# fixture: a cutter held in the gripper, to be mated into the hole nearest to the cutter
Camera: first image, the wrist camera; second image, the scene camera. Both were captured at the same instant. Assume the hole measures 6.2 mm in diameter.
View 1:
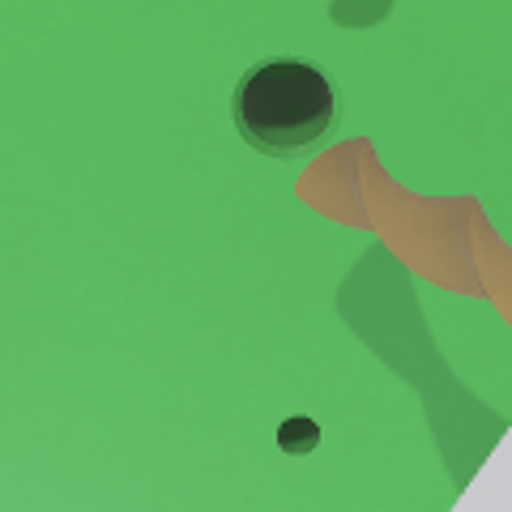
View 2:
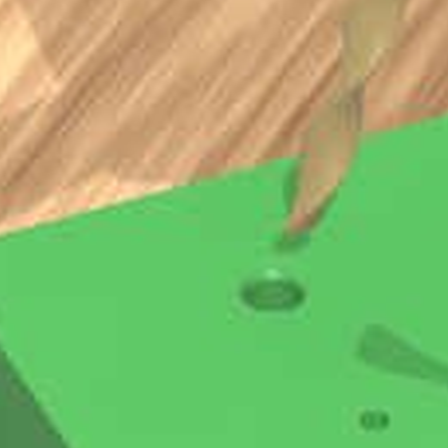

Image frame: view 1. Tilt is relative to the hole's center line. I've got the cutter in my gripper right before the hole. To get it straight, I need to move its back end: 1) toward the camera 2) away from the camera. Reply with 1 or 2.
1
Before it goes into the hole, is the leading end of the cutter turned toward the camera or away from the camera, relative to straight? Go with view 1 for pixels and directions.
toward
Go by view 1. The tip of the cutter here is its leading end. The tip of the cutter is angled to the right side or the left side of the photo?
It is angled to the left side.
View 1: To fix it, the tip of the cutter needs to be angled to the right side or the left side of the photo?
It needs to be angled to the right side.
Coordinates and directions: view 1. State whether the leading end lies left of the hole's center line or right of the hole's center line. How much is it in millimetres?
2 mm right
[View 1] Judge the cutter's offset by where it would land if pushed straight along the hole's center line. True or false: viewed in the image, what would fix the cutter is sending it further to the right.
False
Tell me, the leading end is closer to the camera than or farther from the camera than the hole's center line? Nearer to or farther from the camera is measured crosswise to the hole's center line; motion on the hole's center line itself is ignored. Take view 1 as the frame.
farther
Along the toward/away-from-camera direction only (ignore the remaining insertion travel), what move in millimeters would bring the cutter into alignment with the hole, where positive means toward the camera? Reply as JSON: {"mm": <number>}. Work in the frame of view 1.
{"mm": 2}
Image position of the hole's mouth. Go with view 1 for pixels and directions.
[288, 107]
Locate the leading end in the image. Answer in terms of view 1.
[331, 167]
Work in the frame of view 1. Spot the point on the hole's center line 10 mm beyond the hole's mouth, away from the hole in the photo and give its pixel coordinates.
[294, 148]
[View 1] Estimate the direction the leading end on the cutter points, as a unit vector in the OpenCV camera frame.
[-0.60, -0.27, 0.76]
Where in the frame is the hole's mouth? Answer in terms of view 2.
[274, 290]
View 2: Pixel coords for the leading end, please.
[300, 224]
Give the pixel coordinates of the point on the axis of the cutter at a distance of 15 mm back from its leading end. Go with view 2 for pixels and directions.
[345, 97]
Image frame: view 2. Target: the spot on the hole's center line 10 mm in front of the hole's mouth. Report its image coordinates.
[272, 211]
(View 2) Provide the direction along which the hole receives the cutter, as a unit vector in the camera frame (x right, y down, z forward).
[0.01, 0.80, 0.60]
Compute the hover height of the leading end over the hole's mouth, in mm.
9
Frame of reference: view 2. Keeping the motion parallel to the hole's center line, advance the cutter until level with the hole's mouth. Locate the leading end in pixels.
[302, 294]
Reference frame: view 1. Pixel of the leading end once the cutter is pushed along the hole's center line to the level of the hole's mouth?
[323, 130]
